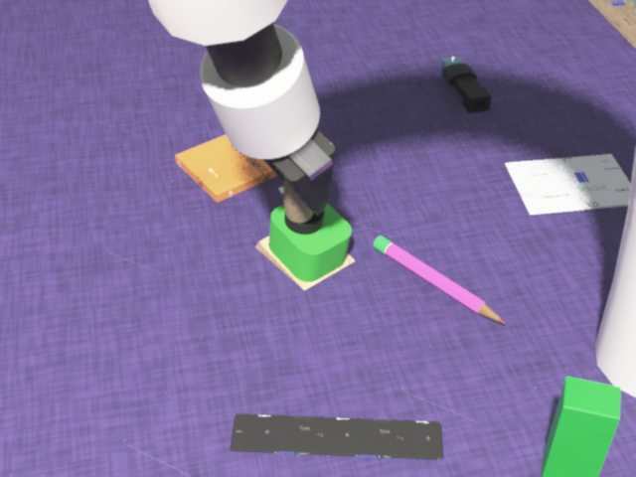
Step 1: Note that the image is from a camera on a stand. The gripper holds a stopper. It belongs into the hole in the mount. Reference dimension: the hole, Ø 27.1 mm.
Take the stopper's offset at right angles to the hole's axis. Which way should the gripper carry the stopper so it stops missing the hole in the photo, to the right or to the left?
It should carry it to the right.
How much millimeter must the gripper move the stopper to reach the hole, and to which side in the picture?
4.3 mm to the right
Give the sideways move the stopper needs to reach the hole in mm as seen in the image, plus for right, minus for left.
+4.3 mm
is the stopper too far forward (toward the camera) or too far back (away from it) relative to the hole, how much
too far forward, 3.9 mm
